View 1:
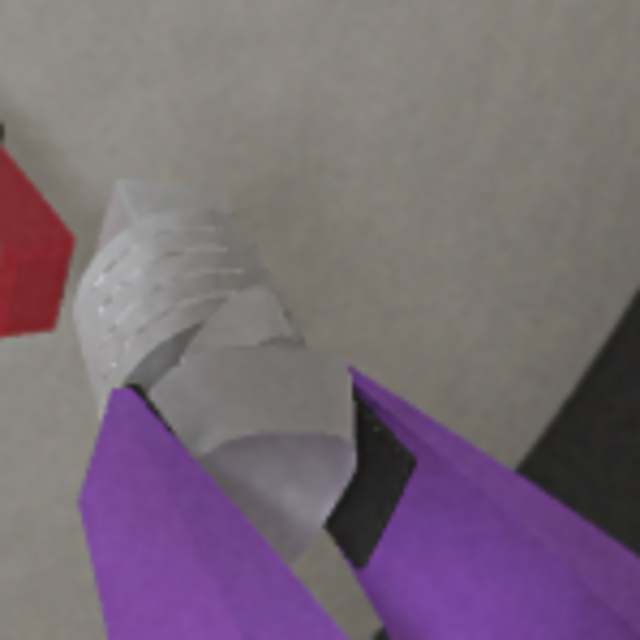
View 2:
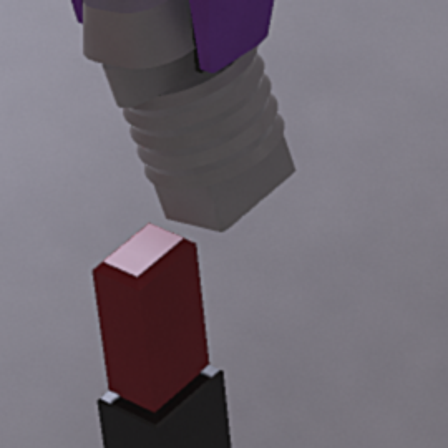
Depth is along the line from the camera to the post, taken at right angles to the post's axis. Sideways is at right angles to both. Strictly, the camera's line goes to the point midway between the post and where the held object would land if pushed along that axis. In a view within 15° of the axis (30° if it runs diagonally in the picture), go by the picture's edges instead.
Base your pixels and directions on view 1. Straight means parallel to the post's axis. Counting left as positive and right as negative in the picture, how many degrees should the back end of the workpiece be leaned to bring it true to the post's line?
-12°
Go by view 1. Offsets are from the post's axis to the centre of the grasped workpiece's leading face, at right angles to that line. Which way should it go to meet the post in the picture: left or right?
Left
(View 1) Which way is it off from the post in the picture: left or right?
Right
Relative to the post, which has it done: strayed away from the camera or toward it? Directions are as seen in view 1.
toward
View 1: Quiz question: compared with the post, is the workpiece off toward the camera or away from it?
Toward it
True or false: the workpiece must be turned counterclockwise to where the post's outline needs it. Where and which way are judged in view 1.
True
